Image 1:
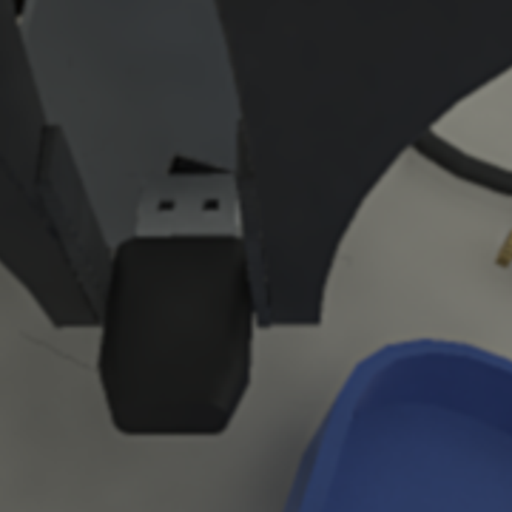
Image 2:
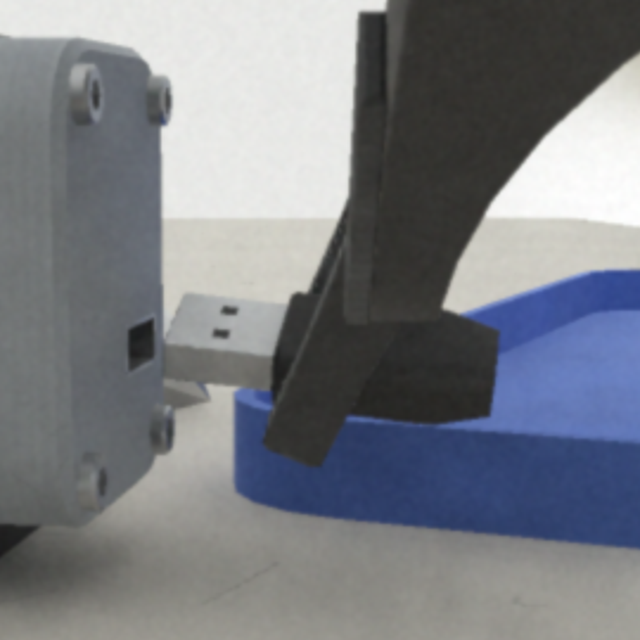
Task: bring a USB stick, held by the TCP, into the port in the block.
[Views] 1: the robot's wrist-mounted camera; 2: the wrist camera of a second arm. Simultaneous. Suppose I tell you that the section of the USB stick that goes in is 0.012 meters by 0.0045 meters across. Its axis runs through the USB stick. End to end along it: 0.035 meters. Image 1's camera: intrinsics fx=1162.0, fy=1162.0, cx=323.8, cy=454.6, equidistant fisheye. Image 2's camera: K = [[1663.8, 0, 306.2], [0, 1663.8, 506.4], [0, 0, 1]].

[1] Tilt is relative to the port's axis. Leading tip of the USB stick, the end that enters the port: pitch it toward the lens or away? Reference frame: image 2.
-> Away
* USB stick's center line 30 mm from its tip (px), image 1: (173, 380)
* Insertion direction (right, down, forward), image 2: [-0.99, -0.04, 0.14]
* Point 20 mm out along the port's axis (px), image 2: (319, 349)

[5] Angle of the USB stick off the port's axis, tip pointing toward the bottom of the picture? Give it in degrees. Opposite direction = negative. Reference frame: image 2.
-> -5
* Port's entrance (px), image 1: (215, 182)
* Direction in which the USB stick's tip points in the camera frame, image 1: [0.00, -0.83, 0.56]
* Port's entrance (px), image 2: (141, 344)

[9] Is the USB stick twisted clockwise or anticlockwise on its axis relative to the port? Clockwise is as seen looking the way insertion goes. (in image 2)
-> Anticlockwise
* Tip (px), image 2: (173, 334)
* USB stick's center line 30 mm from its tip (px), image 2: (447, 367)
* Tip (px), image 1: (194, 186)
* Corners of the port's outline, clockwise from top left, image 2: (127, 329), (154, 316), (154, 358), (127, 373)
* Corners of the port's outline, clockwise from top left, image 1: (174, 154), (267, 182), (255, 209), (164, 182)
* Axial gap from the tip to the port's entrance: 4.3 mm
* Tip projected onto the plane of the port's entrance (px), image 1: (197, 166)
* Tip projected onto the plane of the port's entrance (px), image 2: (134, 333)
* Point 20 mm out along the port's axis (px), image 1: (201, 286)

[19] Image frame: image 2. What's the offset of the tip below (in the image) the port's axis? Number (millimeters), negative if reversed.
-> -1.2

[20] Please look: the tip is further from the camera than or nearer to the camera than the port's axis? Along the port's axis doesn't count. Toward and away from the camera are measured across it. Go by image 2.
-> Nearer
